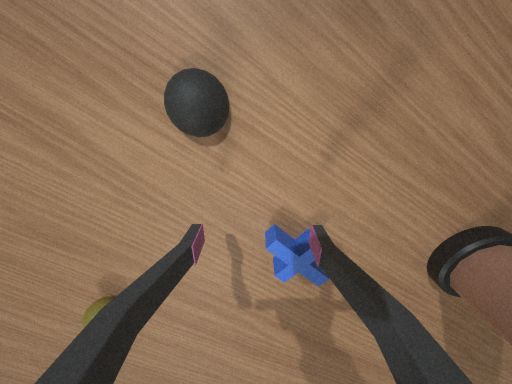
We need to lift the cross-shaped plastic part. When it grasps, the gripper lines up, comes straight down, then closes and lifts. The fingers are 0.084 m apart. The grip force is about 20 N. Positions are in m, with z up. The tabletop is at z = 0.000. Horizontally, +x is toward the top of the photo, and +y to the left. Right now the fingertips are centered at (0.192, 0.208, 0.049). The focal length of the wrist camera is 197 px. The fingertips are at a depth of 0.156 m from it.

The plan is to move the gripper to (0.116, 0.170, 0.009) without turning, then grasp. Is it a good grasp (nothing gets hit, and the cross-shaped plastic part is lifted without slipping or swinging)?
Yes.

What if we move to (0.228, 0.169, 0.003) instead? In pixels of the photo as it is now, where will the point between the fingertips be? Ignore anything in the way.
(299, 170)

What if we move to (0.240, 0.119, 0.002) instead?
(355, 158)

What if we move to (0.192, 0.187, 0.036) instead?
(281, 224)

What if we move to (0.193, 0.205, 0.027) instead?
(259, 216)

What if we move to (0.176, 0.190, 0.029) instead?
(275, 233)

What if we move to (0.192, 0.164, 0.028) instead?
(305, 218)

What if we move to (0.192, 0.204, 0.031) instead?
(260, 220)
